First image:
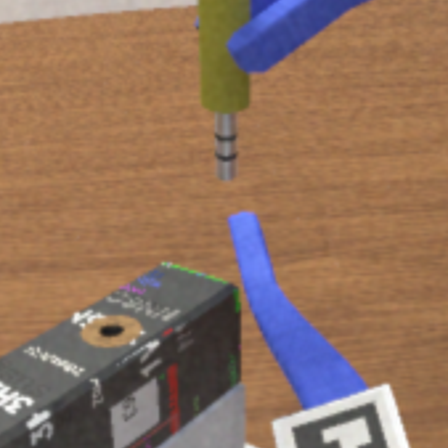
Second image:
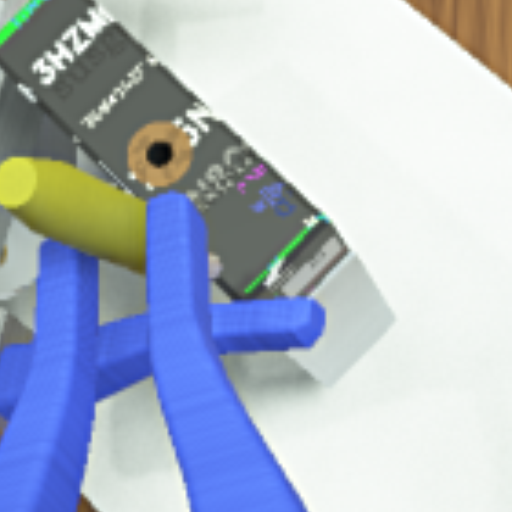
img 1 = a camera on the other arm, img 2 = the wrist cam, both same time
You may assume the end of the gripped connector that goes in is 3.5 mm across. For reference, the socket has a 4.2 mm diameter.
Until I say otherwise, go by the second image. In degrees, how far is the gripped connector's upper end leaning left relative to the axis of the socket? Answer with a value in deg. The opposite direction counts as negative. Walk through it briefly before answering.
Bottom at [210, 268]
30 mm back along its center line: [95, 218]
If it were straight, that would be at [147, 211]
The difference has a component of 53.6 px left
At about 8.89 px/mm, that's 53.6 / 8.89 = 6.0 mm
Its upper end leans asin(6.0 / 30) = 12° that way, so its bottom points right
=> +12
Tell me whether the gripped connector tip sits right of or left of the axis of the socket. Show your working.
Bottom at [210, 268], socket at [159, 154]
Gap along the axis ≈ 19.7 mm
Pushed straight in, it lands at [241, 297]
Its miss has a component of 79.4 px right
Scale that way ≈ 6.87 px/mm
Offset = 79.4 / 6.87 = 11.6 mm
=> Right
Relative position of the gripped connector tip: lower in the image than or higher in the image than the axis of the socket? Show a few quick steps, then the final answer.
Bottom at [210, 268], socket at [159, 154]
Gap along the axis ≈ 19.7 mm
Pushed straight in, it lands at [241, 297]
Its miss has a component of 148.5 px down in the image
Scale that way ≈ 6.85 px/mm
Offset = 148.5 / 6.85 = 21.7 mm
=> Lower
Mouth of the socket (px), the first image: [111, 330]
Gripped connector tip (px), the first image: [226, 177]
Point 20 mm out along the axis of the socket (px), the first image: [100, 217]
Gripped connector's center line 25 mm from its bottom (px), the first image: [224, 37]
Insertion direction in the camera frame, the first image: [0.12, 0.92, 0.38]
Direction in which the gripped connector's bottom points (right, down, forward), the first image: [0.11, 0.82, 0.56]
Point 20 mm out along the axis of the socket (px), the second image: [121, 112]
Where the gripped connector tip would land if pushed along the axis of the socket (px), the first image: [230, 283]
